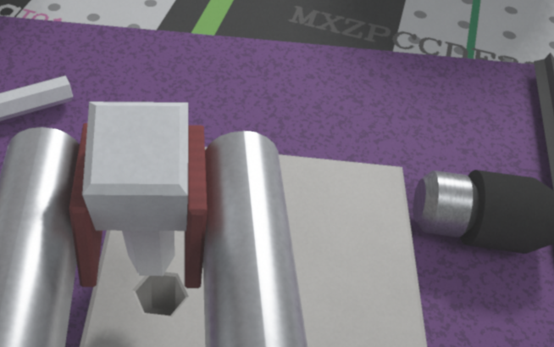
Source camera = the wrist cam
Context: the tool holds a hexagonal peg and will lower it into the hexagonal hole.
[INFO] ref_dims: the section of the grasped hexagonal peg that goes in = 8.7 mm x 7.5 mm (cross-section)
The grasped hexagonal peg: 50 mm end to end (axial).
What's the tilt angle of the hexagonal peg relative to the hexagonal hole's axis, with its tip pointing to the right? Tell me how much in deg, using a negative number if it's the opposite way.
1.5
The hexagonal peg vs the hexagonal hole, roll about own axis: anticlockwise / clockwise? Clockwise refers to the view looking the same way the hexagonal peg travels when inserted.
Anticlockwise
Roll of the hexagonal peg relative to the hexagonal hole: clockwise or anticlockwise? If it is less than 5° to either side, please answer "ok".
Anticlockwise
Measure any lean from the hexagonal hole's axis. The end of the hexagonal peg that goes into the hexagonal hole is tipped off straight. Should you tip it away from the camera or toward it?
toward
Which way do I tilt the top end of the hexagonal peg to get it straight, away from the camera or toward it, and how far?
Away from the camera, 17.1 degrees
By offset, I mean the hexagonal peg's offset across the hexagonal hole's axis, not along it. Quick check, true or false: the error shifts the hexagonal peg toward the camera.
False
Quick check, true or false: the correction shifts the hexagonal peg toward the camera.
True
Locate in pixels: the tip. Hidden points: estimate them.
(151, 256)
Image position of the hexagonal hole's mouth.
(160, 293)
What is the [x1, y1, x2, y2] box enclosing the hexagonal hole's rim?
[136, 272, 184, 314]
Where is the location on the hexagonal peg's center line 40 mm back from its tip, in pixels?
(140, 174)
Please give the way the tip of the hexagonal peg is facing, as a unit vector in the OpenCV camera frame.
[-0.01, 0.42, 0.91]
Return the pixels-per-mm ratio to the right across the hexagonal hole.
5.1
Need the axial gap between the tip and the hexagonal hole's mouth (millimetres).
10.9 mm
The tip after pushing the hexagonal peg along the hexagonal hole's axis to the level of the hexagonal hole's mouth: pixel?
(152, 286)
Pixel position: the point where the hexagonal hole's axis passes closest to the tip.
(160, 263)
